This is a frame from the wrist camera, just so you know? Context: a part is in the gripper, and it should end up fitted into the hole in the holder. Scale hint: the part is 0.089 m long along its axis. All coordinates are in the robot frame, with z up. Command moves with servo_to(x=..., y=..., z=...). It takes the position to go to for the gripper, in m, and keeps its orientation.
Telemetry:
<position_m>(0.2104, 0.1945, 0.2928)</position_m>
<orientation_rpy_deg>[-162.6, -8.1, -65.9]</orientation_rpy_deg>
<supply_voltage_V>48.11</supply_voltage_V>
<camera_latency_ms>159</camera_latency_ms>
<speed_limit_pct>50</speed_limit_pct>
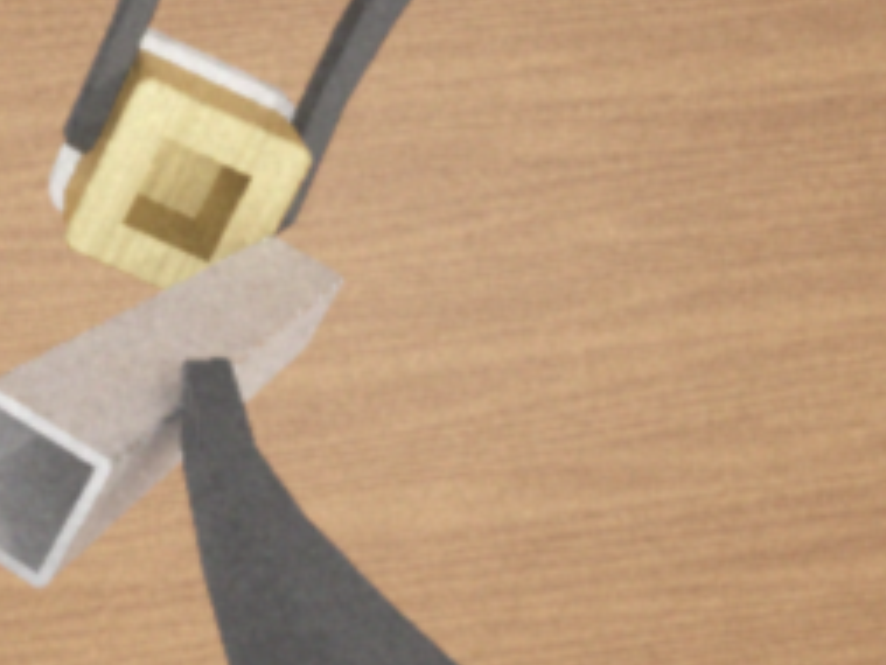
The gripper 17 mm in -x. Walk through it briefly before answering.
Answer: Now at (0.2104, 0.1945, 0.2928)
Move by (-0.0170, 0.0000, 0.0000)
x: 0.2104 - 0.0170 = 0.1934
y: 0.1945 + 0.0000 = 0.1945
z: 0.2928 + 0.0000 = 0.2928
Final answer: servo_to(x=0.1934, y=0.1945, z=0.2928)
